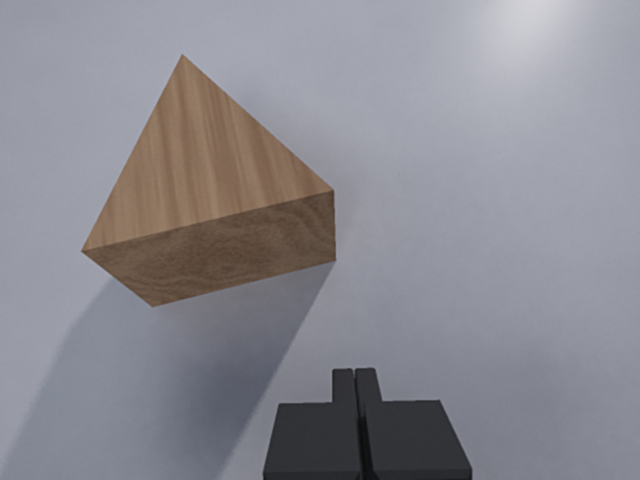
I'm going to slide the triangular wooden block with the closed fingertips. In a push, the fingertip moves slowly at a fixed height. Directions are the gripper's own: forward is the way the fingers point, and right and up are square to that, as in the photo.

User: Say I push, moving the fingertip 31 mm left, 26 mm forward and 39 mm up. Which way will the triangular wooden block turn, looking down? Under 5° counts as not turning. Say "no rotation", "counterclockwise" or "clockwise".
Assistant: no rotation

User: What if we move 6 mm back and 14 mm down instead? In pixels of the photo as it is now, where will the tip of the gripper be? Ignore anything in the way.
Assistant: [357, 470]

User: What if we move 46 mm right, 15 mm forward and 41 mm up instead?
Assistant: [511, 242]

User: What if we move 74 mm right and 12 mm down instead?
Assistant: [634, 441]
